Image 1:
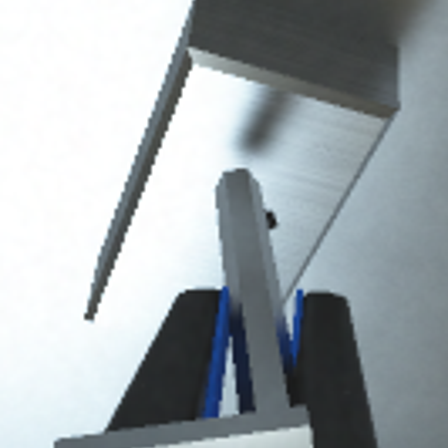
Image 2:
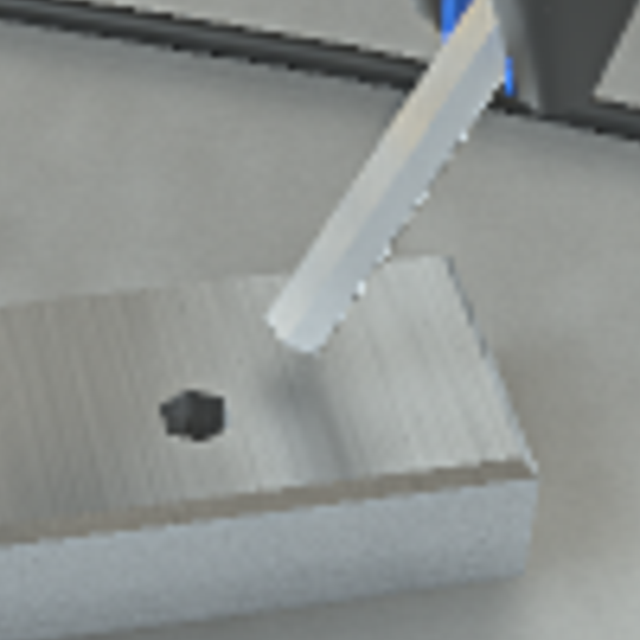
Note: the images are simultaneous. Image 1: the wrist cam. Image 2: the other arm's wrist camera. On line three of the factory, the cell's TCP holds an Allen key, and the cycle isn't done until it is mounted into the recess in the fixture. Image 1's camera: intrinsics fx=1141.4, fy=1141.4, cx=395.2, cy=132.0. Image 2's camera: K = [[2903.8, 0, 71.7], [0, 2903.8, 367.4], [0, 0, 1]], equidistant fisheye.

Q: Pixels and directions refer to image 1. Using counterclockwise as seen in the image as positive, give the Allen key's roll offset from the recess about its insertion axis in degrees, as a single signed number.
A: 22
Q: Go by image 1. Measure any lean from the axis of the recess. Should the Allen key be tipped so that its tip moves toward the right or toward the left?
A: Its tip should move toward the right.
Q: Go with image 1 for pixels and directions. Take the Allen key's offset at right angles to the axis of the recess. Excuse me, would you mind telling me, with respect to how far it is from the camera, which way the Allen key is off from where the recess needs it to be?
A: Too near the camera
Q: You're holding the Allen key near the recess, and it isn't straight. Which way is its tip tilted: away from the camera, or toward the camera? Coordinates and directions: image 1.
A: away
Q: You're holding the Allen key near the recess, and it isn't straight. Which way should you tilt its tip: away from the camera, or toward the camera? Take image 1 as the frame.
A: toward
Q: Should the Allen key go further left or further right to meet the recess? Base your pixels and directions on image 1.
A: right
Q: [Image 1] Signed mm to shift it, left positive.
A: -2.9 mm
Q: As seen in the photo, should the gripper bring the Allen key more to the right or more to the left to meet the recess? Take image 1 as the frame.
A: It should bring it more to the right.
